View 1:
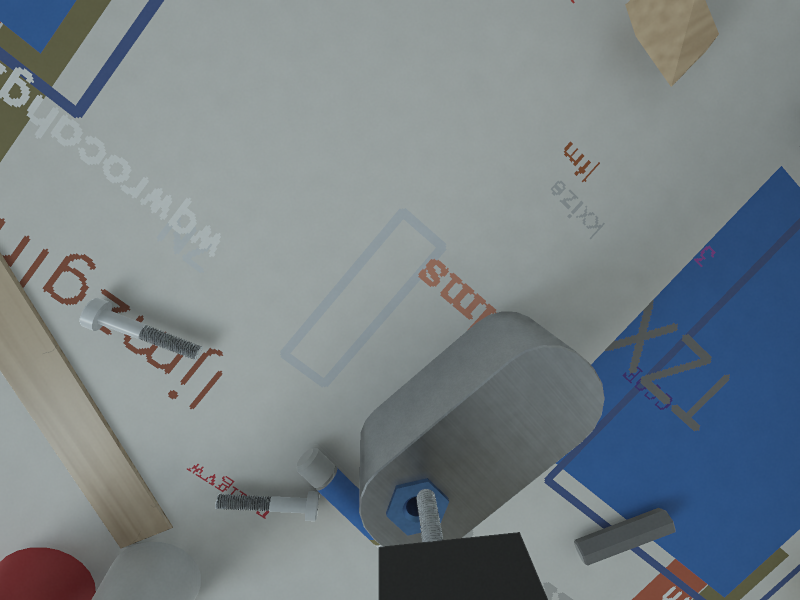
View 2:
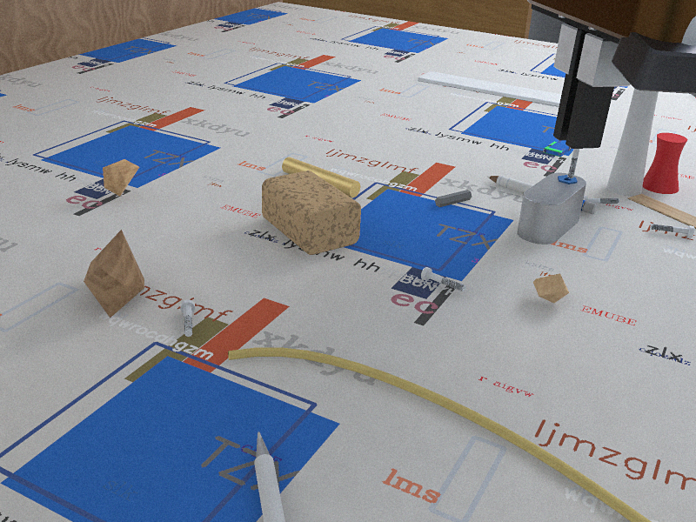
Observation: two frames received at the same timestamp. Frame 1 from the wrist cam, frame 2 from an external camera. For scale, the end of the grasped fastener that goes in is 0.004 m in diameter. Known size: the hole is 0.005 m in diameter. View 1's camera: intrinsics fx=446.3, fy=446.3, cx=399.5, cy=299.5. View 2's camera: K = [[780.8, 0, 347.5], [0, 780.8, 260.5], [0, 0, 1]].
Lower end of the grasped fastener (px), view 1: (425, 496)
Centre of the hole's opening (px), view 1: (417, 509)
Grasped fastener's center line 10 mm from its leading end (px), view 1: (431, 532)
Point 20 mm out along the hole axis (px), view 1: (431, 586)
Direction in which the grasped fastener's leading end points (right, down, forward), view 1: [-0.05, -0.23, 0.97]
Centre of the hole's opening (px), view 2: (567, 178)
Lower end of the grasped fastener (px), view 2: (570, 177)
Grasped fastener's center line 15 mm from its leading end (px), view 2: (575, 156)
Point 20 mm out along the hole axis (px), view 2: (572, 150)
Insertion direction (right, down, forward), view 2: [-0.04, 0.88, 0.48]
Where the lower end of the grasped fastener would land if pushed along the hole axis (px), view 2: (569, 182)
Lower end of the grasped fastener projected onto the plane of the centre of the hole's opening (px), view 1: (423, 486)
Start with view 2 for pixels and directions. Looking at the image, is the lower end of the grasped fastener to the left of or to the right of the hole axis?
Right
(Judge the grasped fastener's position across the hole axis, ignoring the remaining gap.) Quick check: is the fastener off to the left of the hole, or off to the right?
It's off to the right.
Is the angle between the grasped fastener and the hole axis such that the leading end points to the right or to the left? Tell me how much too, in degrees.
Left, 1°
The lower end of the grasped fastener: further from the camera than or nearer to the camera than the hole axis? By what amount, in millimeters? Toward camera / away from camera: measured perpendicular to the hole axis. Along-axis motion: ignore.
Nearer, 5.4 mm
